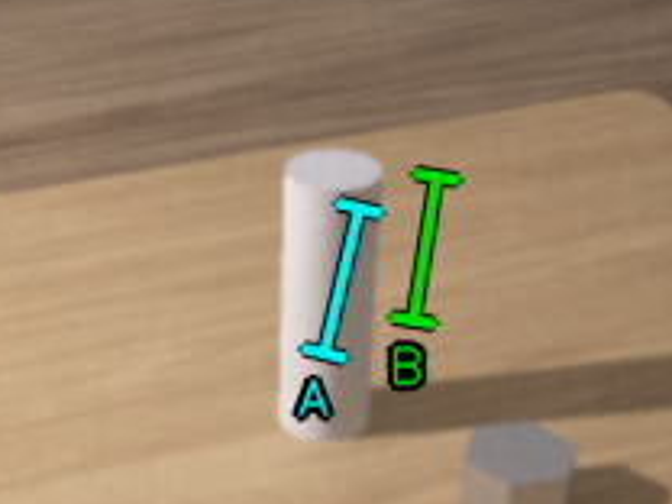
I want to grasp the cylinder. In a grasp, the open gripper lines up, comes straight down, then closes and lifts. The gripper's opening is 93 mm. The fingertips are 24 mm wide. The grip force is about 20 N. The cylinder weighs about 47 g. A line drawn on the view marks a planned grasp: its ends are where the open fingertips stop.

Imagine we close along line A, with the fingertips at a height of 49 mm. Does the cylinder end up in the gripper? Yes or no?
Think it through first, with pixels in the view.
Open fingertips: (324, 353) and (359, 208)
Way in: clear.
The fingers overlap it by 36 mm from their tips.
Width at the pads: 27 mm
Once gripped, the pads press on it head-on.
Weight: about 47 g
Center of mass: (328, 298), 5 mm horizontally from the middle of where it's gripped
The pads can hold that.
Answer: Yes
